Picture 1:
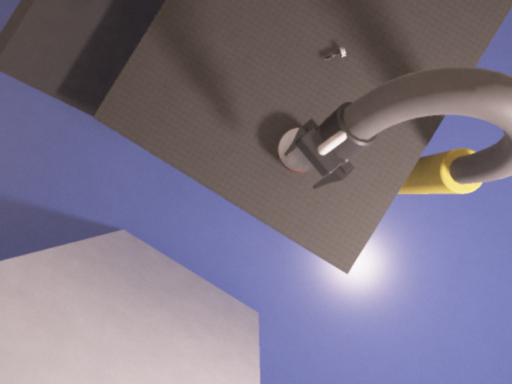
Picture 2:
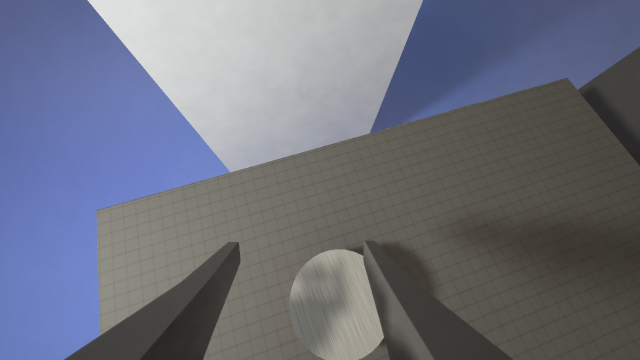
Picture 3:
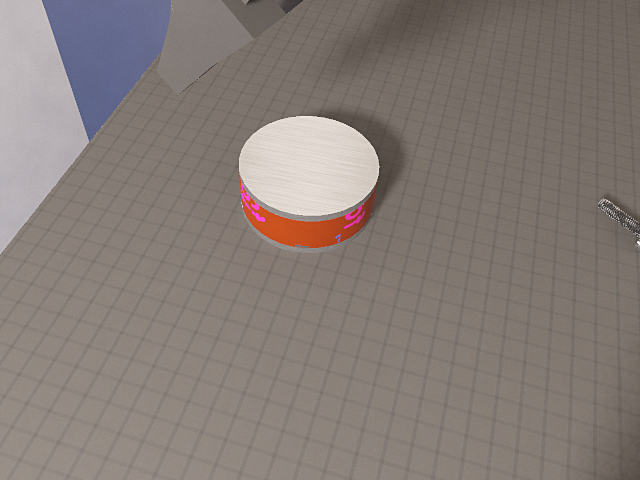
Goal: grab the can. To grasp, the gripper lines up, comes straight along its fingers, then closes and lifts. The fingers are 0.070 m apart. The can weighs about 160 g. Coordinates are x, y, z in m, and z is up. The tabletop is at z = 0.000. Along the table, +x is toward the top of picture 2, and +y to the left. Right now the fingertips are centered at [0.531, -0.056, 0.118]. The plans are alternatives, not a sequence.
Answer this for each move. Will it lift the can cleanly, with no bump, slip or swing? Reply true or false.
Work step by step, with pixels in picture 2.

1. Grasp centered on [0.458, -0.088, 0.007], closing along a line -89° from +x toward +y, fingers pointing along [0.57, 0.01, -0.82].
Open fingertips: [302, 347] and [381, 345]
Their height above the table: 0.007 m
Way in: clear.
The fingers overlap it by 0.017 m from their tips.
They meet a corner or a slope.
That's too steep for friction to hold.
Answer: false

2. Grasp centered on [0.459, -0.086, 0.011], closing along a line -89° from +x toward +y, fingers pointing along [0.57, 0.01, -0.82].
Open fingertips: [299, 347] and [379, 345]
Their height above the table: 0.011 m
Way in: clear.
The fingers overlap it by 0.018 m from their tips.
They only catch its edge, so the first finger pushes it aside.
Answer: false
